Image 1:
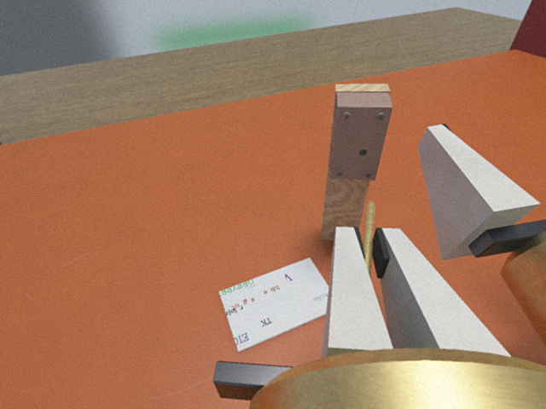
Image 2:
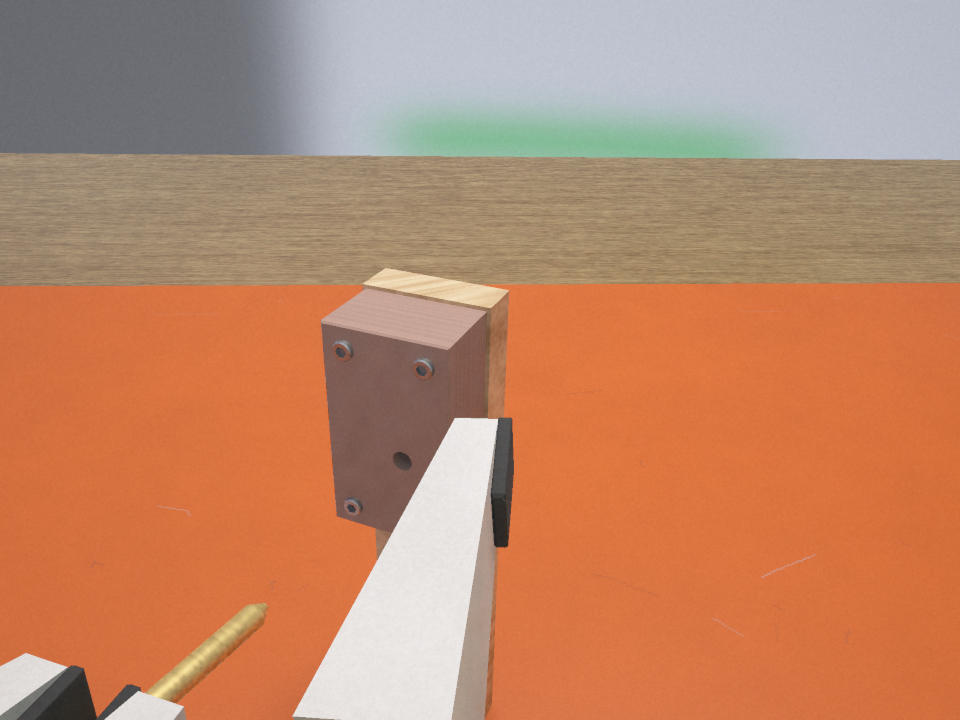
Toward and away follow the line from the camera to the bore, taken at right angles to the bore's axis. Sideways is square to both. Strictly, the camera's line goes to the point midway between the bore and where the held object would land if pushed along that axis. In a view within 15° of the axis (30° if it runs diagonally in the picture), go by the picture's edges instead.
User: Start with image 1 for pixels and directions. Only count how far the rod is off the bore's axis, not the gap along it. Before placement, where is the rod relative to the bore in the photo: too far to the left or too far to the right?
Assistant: It's too far to the right.
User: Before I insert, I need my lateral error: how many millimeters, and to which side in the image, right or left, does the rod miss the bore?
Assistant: 1 mm, right
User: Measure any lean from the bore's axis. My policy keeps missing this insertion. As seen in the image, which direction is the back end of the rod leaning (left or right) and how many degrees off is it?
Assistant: Left, 8.0 degrees
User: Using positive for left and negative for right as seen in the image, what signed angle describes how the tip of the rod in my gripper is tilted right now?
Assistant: -8.0°
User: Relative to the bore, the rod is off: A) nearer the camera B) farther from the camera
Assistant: A
